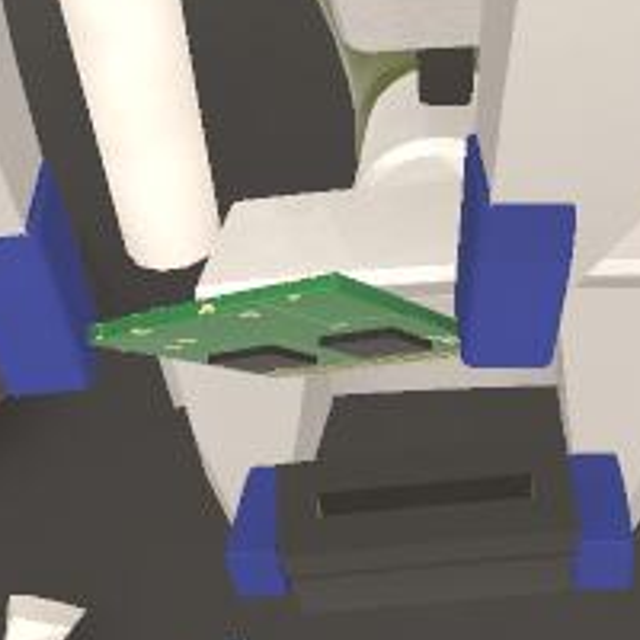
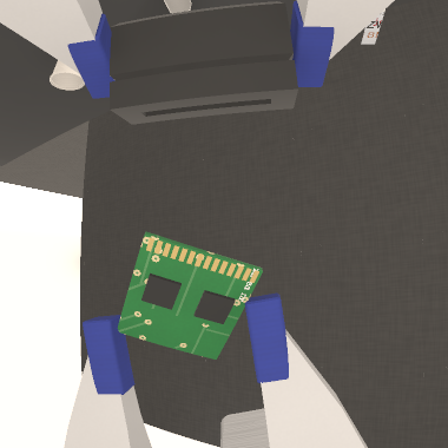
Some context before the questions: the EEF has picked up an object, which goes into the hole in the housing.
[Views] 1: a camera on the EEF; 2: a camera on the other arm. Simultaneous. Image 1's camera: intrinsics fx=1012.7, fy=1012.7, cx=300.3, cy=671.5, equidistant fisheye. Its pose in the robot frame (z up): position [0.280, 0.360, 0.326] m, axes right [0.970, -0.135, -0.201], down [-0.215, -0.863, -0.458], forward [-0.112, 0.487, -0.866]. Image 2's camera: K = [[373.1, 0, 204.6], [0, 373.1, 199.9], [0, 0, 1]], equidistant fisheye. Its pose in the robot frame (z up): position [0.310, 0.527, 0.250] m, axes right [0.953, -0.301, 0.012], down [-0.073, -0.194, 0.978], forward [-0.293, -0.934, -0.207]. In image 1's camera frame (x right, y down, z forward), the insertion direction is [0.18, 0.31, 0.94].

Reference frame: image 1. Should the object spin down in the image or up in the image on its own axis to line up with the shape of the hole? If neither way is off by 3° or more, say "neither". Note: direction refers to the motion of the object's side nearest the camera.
up

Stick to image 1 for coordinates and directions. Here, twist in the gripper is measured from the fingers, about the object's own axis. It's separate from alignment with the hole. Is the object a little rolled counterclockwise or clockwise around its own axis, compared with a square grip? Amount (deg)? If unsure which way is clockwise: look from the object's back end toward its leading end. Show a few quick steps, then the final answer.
Across its leading end, its midline runs from (383, 351) to (383, 365)
Square in the fingers, that would run from (382, 352) to (383, 365)
So it's rolled about 1° clockwise
Answer: clockwise, 1°

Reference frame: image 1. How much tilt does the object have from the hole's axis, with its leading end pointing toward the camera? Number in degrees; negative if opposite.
-22

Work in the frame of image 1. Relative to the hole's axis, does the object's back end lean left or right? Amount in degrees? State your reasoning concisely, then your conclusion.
Leading end at (383, 358)
30 mm back along its center line: (216, 314)
If it were straight, that would be at (346, 172)
The difference has a component of 152.4 px left
At about 11.09 px/mm, that's 152.4 / 11.09 = 13.7 mm
Its back end leans asin(13.7 / 30) = 27° that way, so its leading end points right
Answer: left, 27°
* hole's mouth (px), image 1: (424, 494)
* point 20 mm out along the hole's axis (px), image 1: (413, 421)
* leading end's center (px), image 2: (205, 251)
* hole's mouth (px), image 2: (205, 107)
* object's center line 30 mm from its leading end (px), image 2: (170, 338)
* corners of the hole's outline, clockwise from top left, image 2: (140, 112), (271, 98), (271, 103), (145, 116)
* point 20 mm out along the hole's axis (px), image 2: (211, 189)
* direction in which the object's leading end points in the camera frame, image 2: [0.32, -0.87, -0.38]
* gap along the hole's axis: 34.3 mm
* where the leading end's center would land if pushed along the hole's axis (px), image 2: (196, 108)
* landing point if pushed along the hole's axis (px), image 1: (408, 496)
